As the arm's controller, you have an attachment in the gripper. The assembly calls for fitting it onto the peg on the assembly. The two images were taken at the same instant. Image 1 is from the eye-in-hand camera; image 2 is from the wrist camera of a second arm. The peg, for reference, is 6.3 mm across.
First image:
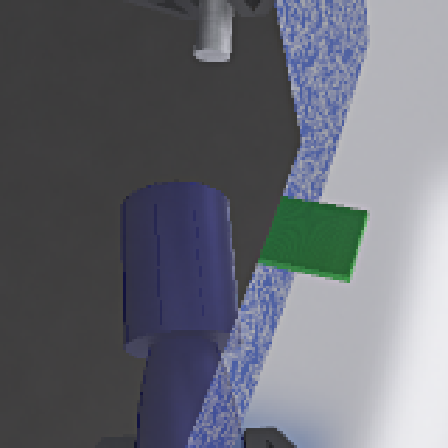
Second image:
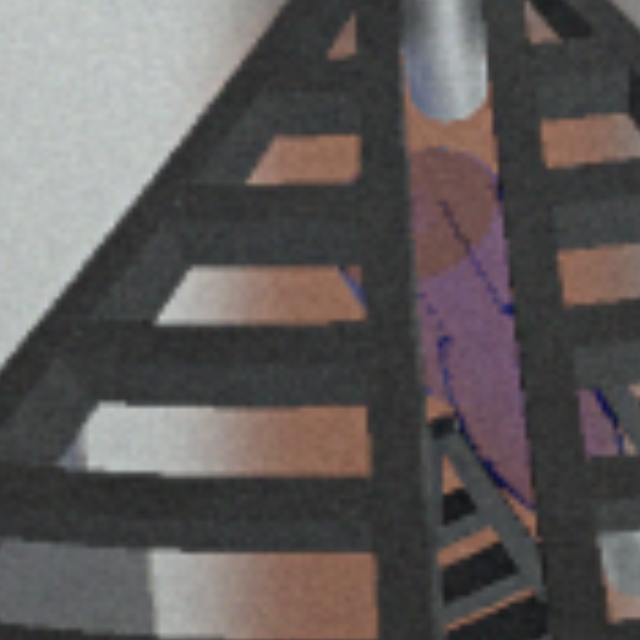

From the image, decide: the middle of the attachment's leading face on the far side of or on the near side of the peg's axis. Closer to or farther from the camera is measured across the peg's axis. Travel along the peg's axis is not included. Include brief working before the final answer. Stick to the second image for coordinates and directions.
The second image: leading end at (409, 212), peg at (447, 89)
The first image: leading end at (175, 206), peg at (212, 55)
Let g be the gap along the axis, d the offset away from the second image's camera, and s the offset to the right in the second image
s ≈ -4.8 mm
In the second image it looks 12.5 mm out along the axis: 0.5 g - 0.87 d - 0.03 s = 12.5
In the first image it looks 26.0 mm out along the axis: 0.94 g + 0.32 d - 0.11 s = 26.0
Solving: g = 26.7 mm, d = 1.1 mm
Answer: Far side

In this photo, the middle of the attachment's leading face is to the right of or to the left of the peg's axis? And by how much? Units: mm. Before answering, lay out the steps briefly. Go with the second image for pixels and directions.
Leading end at (409, 212), peg at (447, 89)
Gap along the axis ≈ 26.7 mm
Pushed straight on, it lands at (387, 83)
Its miss has a component of 58.7 px left
Scale that way ≈ 12.3 px/mm
Offset = 58.7 / 12.3 = 4.8 mm
Answer: 4.8 mm left

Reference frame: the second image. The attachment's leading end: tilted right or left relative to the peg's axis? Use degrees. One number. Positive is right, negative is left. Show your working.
Leading end at (409, 212)
50 mm back along its center line: (548, 439)
If it were straight, that would be at (437, 364)
The difference has a component of 97.6 px right
At about 8.35 px/mm, that's 97.6 / 8.35 = 11.7 mm
Its rear end leans asin(11.7 / 50) = 14° that way, so its leading end points left
Answer: -14

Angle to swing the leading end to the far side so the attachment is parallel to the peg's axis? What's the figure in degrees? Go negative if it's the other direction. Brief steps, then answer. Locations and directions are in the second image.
Leading end at (409, 212)
50 mm back along its center line: (548, 439)
If it were straight, that would be at (437, 364)
The difference has a component of 94.8 px to the near side
At about 7.09 px/mm, that's 94.8 / 7.09 = 13.4 mm
Its rear end leans asin(13.4 / 50) = 16° that way, so its leading end points to the far side
Answer: -16
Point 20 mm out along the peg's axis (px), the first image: (202, 167)
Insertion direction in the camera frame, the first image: [0.08, -0.95, 0.31]
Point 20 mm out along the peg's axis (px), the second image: (457, 189)
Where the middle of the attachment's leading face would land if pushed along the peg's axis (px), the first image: (188, 58)

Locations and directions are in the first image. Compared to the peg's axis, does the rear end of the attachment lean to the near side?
Yes

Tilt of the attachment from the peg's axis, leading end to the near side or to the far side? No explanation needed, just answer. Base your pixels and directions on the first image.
Far side

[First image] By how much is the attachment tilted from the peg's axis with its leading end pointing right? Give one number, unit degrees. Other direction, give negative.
-8

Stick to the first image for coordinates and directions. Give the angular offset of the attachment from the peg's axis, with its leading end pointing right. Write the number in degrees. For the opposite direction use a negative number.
-8

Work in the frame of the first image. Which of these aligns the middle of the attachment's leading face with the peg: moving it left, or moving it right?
Right

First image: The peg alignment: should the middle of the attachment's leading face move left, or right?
Right
